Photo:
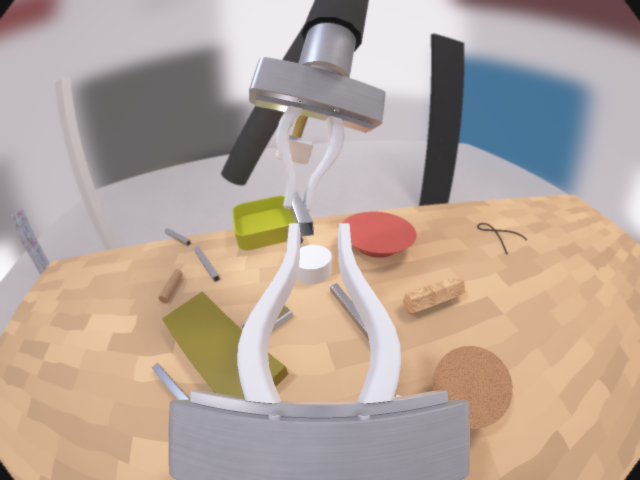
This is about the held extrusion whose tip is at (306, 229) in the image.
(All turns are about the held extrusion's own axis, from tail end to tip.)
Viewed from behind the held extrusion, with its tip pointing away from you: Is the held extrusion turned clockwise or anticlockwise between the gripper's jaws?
Clockwise
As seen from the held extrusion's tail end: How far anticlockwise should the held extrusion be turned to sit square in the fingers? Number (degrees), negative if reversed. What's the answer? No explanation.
17
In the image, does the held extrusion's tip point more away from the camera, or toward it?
Toward
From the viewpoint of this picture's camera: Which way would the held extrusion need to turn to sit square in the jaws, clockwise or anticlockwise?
Clockwise
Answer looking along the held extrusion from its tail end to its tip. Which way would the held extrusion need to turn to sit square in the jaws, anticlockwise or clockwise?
Anticlockwise
